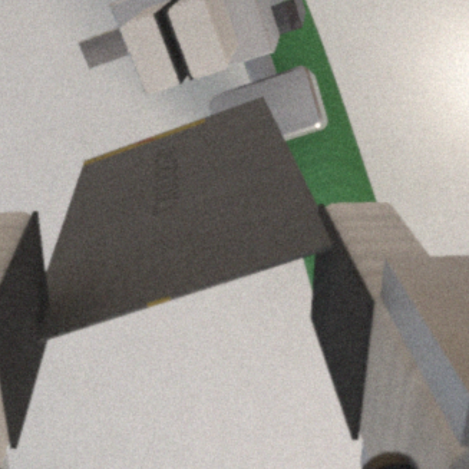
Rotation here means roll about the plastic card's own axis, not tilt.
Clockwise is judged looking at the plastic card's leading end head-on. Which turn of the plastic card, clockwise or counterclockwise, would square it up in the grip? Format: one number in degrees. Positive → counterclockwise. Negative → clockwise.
19
